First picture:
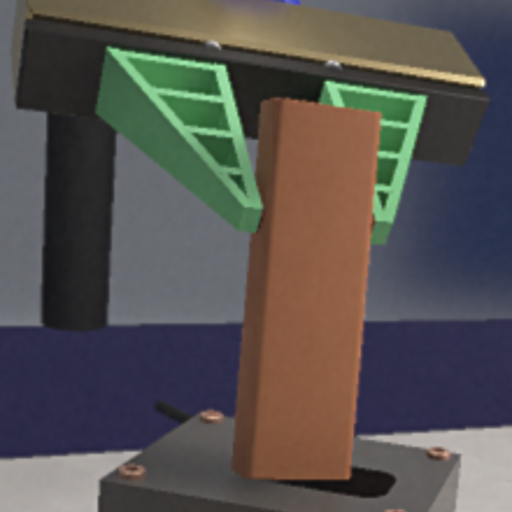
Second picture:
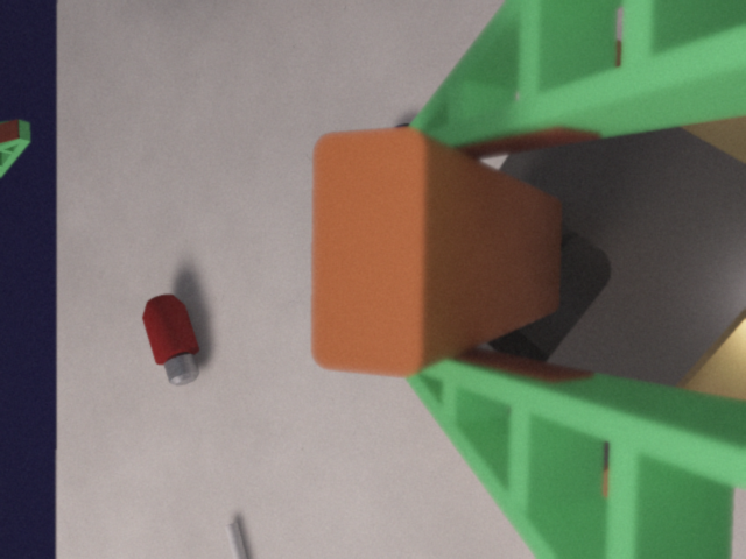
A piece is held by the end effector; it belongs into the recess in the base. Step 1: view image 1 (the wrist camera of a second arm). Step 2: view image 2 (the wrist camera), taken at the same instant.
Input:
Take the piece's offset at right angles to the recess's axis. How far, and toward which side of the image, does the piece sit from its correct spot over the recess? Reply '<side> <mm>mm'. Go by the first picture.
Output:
left 8.5mm
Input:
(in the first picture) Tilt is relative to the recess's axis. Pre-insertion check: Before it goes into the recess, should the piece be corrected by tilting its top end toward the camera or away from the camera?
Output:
Its top end should be tilted 9° toward the camera.
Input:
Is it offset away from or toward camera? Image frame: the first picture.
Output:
Toward
